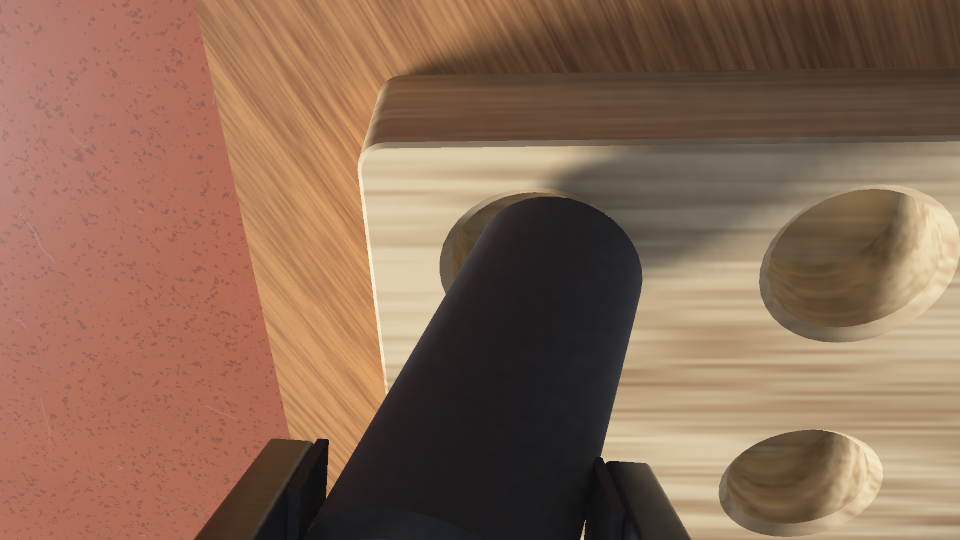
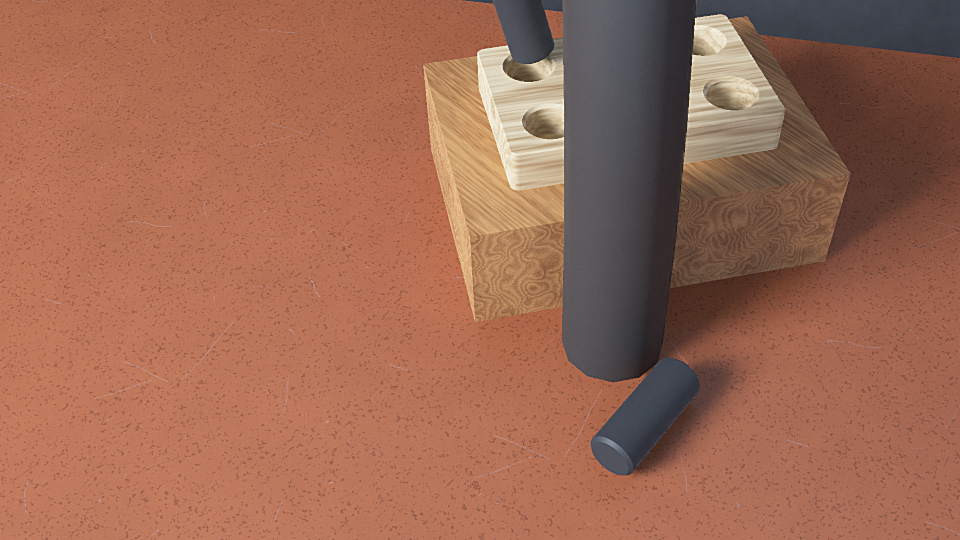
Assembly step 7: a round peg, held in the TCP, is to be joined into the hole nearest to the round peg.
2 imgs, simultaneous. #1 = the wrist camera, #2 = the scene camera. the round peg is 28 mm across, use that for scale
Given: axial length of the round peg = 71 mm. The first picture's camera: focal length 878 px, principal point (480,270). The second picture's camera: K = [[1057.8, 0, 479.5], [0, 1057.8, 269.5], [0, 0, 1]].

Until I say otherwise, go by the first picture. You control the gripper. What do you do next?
Tilt the round peg's back end 14° to the right and 5° further from the camera, pivoting on its leading end. Move the round peg 4 mm to the left and 5 mm further from the camera. Then guide it straight in.
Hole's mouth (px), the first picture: (534,270)
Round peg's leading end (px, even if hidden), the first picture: (559,266)
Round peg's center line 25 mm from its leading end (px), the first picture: (523,354)
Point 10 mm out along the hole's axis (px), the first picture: (535,305)
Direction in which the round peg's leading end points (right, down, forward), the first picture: [0.28, -0.51, 0.82]
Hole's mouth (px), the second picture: (529,65)
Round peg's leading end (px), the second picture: (533,52)
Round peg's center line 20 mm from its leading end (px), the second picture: (525,25)
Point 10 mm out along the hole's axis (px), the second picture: (529,52)
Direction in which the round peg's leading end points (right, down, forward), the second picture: [0.29, 0.66, 0.69]
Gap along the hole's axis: 6 mm
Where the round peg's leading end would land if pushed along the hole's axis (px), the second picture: (533,60)
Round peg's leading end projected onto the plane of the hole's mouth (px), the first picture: (557,246)
